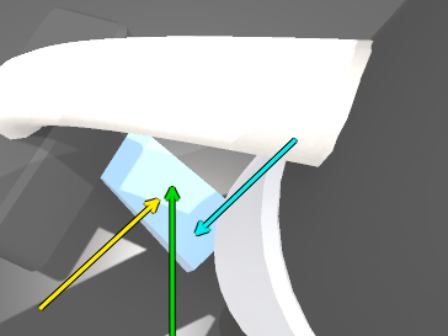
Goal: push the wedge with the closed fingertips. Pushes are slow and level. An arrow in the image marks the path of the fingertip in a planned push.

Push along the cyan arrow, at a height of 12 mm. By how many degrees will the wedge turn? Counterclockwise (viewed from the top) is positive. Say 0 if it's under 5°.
-41
